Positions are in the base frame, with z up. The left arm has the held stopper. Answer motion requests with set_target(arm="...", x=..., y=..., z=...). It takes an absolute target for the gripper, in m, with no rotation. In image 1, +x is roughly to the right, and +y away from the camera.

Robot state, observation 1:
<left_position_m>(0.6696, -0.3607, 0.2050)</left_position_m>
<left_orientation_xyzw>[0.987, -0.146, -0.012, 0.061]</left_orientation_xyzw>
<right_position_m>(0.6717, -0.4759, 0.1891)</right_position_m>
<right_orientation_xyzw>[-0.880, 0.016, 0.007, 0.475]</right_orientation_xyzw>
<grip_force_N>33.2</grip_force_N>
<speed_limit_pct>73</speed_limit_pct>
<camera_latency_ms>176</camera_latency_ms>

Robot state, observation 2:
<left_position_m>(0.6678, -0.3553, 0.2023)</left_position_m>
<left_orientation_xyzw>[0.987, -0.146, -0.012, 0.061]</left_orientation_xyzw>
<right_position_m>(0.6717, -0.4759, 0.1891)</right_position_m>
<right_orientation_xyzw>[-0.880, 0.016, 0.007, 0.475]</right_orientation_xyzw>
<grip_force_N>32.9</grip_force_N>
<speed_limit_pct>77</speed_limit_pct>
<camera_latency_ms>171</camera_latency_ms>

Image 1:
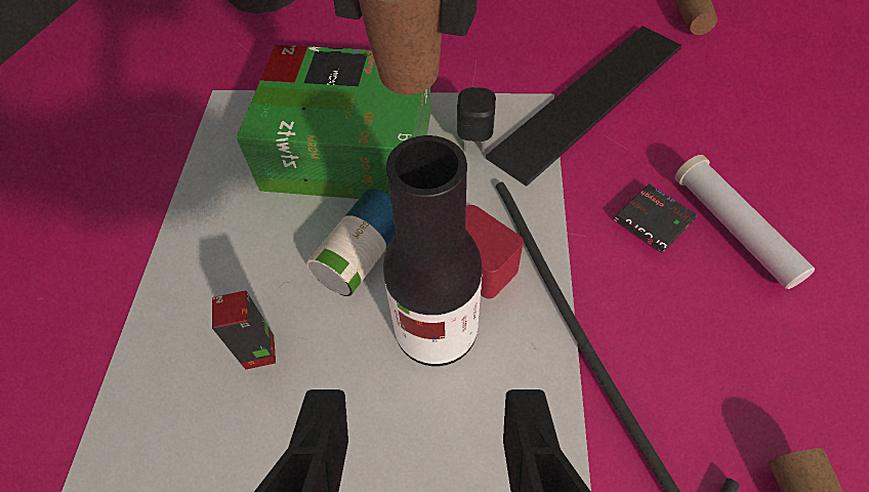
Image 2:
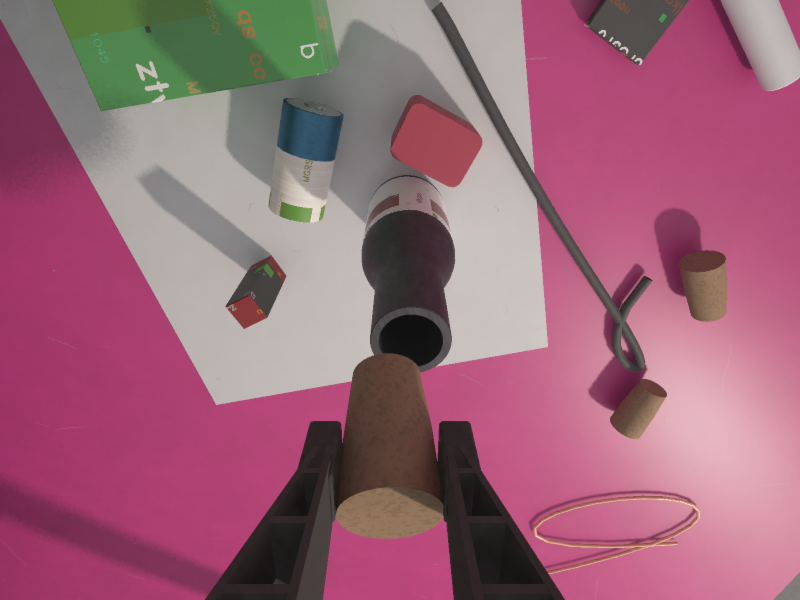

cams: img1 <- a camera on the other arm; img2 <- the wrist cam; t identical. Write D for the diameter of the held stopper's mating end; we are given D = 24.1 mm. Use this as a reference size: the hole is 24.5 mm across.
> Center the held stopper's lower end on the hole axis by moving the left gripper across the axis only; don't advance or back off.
set_target(arm="left", x=0.6724, y=-0.3682, z=0.2023)
